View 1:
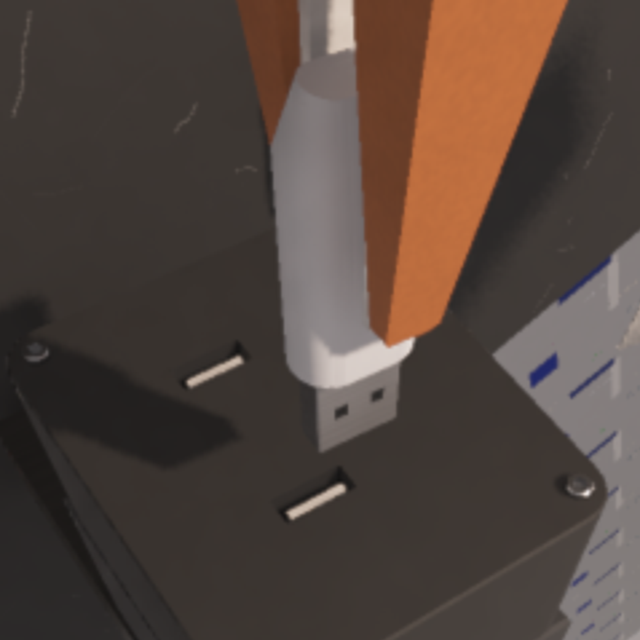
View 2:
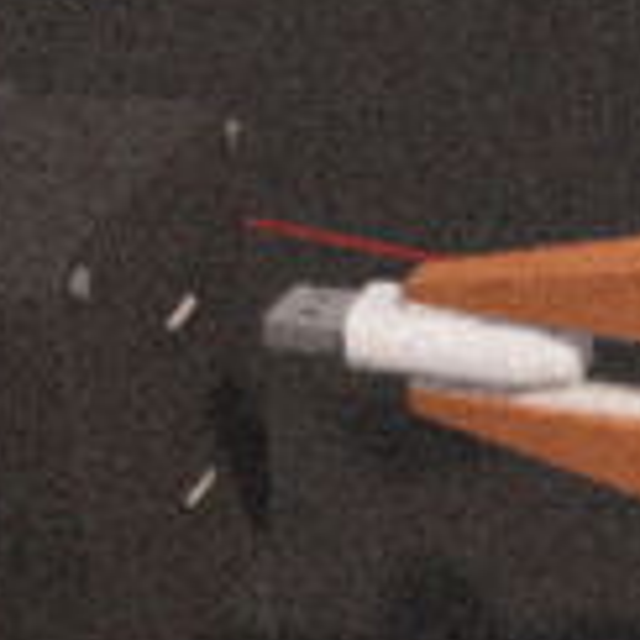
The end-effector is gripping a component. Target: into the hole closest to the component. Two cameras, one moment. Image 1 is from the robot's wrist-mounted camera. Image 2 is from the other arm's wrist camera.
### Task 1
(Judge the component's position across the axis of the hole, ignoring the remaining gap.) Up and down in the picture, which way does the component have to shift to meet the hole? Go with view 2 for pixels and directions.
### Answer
Down

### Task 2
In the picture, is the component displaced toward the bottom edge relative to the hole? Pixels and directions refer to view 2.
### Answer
No

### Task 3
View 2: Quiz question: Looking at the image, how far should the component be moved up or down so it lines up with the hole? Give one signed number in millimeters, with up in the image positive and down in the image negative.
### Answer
-1.6 mm

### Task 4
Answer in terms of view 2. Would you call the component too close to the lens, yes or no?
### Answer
Yes

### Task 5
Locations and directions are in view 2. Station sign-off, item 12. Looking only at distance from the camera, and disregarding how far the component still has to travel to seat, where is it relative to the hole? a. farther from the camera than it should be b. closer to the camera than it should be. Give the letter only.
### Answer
b

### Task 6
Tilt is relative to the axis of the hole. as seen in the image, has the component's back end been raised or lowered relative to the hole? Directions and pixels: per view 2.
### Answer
it's been lowered.

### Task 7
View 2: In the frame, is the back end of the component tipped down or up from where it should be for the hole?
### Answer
down
